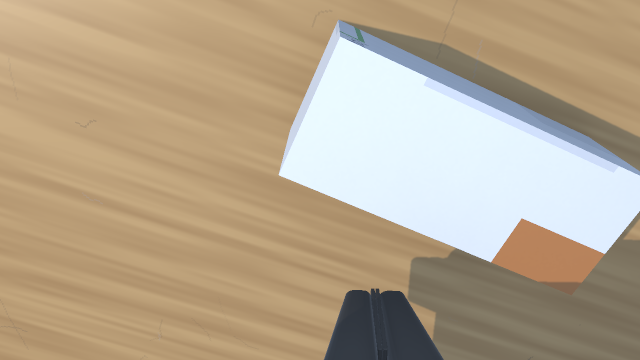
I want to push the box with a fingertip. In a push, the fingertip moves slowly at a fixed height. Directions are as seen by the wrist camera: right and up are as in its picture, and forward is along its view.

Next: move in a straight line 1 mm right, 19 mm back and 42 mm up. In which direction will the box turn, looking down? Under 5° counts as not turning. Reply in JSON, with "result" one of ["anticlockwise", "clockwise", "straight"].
{"result": "clockwise"}
